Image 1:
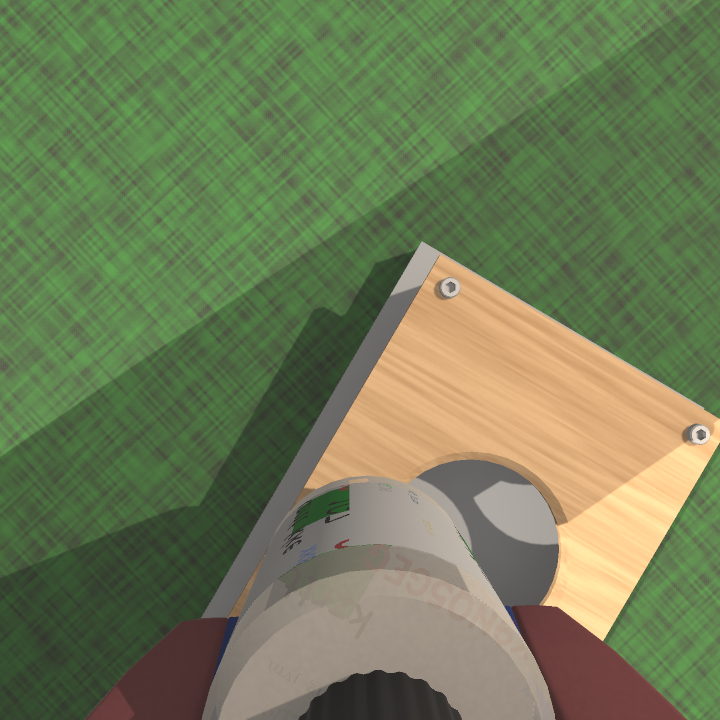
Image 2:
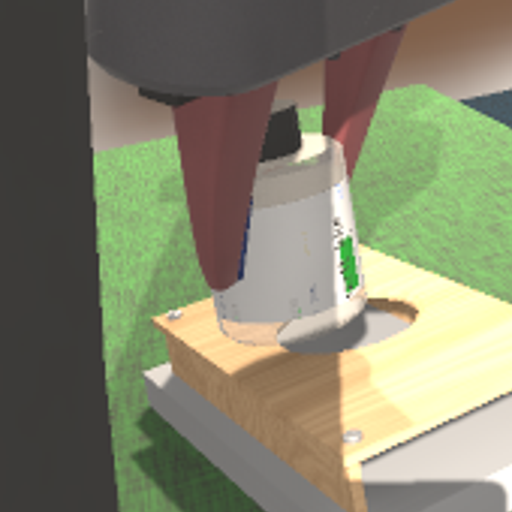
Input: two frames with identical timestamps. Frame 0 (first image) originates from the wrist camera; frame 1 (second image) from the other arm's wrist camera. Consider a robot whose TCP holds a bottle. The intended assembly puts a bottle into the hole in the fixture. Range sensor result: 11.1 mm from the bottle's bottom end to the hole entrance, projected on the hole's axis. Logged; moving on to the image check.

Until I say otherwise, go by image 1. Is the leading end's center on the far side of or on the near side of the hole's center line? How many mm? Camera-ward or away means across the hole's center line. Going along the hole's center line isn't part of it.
7.8 mm to the near side

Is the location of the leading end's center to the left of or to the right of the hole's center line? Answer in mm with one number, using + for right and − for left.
-22.3

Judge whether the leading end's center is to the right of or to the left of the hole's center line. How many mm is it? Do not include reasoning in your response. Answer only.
22.3 mm left

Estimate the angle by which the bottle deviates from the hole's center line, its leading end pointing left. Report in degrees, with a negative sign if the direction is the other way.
0
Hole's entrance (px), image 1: (471, 553)
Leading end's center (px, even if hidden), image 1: (366, 573)
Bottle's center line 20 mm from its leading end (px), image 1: (370, 629)
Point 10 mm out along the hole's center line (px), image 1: (482, 573)
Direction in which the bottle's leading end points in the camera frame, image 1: [-0.02, -0.01, 1.00]
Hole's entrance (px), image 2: (346, 318)
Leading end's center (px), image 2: (294, 316)
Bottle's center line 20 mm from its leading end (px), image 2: (282, 246)
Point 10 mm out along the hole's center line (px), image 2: (340, 286)
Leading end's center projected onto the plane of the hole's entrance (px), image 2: (301, 355)
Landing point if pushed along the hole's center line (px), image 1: (365, 551)
